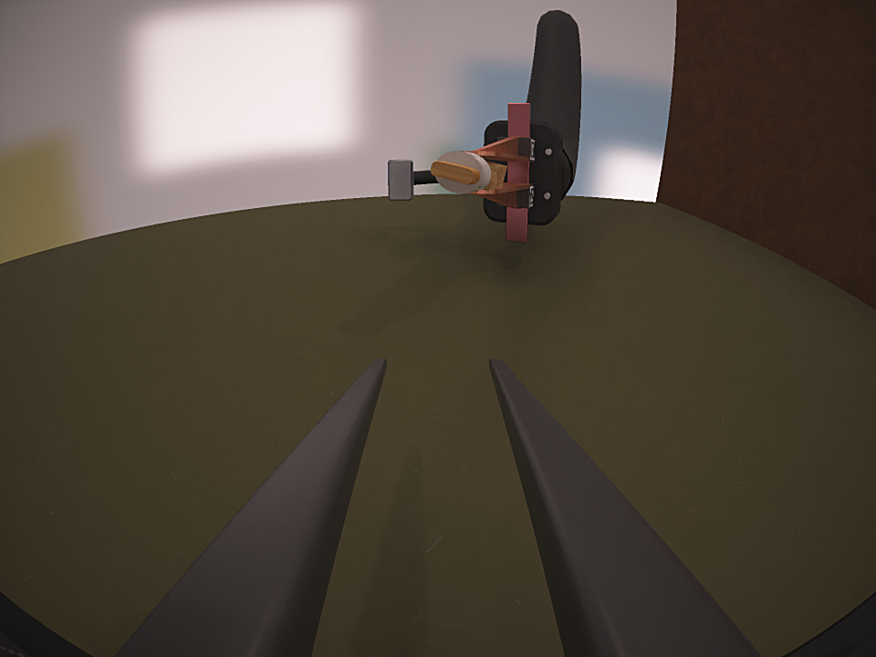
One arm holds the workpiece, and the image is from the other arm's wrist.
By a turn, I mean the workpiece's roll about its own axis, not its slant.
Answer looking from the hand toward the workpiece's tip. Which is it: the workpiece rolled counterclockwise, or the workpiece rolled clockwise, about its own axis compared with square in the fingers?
Counterclockwise

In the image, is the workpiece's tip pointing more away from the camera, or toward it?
Toward
